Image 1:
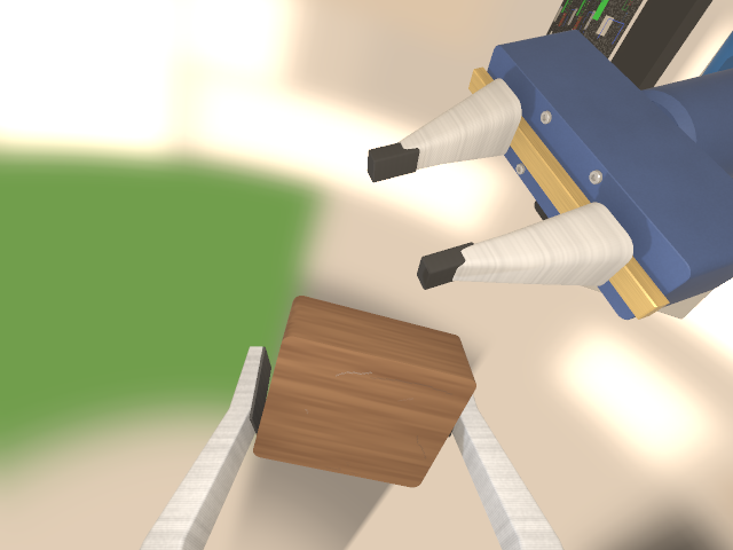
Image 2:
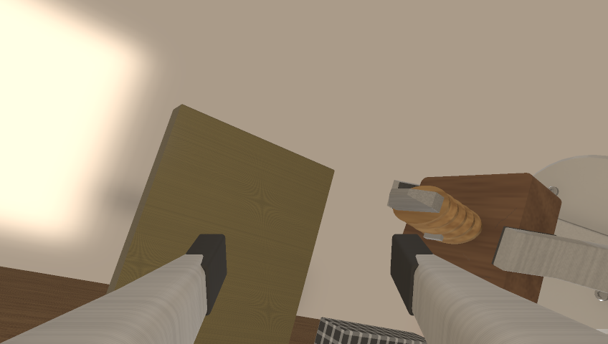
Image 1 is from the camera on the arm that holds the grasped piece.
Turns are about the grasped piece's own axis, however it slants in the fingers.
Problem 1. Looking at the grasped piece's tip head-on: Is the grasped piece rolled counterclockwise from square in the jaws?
yes
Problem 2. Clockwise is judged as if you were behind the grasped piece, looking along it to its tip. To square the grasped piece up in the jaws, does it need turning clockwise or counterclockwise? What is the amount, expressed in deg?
17.0° counterclockwise
